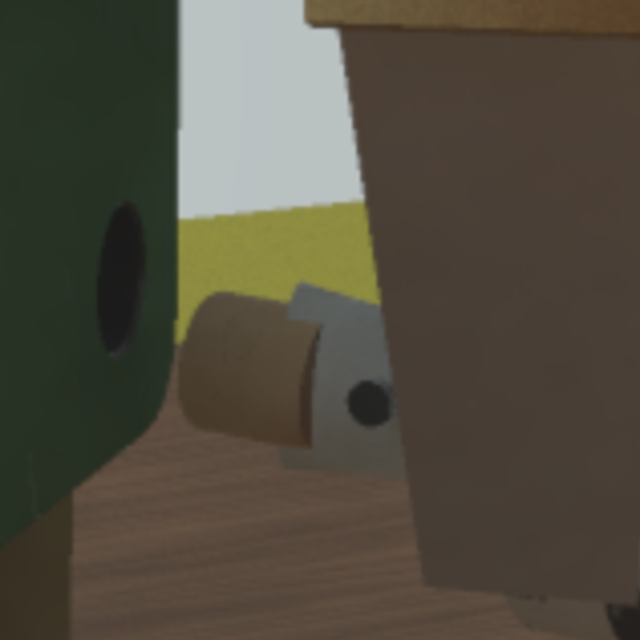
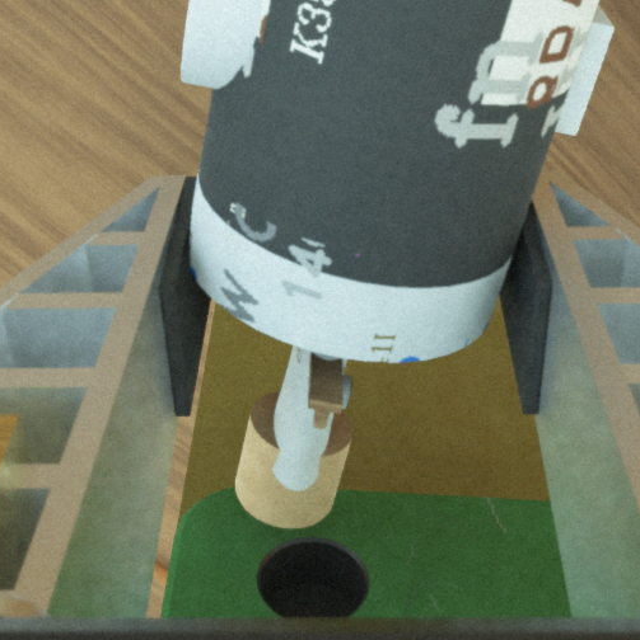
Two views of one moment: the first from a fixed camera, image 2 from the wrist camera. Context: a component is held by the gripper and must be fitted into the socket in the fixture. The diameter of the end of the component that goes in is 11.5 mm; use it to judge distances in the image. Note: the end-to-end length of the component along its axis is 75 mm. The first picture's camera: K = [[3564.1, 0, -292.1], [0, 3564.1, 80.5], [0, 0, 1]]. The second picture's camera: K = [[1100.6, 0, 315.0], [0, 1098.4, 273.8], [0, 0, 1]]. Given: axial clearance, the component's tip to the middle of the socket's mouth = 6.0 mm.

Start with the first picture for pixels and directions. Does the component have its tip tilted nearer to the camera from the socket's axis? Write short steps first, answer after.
Tip at (207,359)
10 mm back along its center line: (321,380)
If it were straight, that would be at (327,370)
The difference has a component of 4.1 px nearer to the camera
At about 3.07 px/mm, that's 4.1 / 3.07 = 1.3 mm
Its tail end leans asin(1.3 / 10) = 7° that way, so its tip points further from the camera
Final answer: no
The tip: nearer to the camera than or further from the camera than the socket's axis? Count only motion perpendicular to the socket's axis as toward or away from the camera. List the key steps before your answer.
The first picture: tip at (207,359), socket at (121,279)
The second picture: tip at (283,494), socket at (313,579)
Let g be the gap along the axis, d the offset away from the first picture's camera, and s the offset downward in the first picture
s ≈ 5.8 mm
In the first picture it looks 7.3 mm out along the axis: 0.95 g + 0.3 d = 7.3
In the second picture it looks -4.1 mm across the axis (right is positive): -0.98 d + 0.2 s = -4.1
Solving: g = 6.0 mm, d = 5.4 mm
Final answer: further
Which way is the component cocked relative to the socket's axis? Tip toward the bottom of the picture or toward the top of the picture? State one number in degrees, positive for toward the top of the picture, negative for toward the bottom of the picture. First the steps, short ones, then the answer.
Tip at (207,359)
10 mm back along its center line: (321,380)
If it were straight, that would be at (327,370)
The difference has a component of 11.0 px toward the bottom of the picture
At about 12.52 px/mm, that's 11.0 / 12.52 = 0.9 mm
Its tail end leans asin(0.9 / 10) = 5° that way, so its tip points toward the top of the picture
Final answer: 5
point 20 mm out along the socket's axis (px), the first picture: (366,299)
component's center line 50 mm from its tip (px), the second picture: (386,90)
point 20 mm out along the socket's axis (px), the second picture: (323,446)
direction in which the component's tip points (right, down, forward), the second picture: [-0.20, 0.84, 0.50]
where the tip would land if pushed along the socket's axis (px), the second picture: (281,531)
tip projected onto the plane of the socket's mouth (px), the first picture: (135,352)
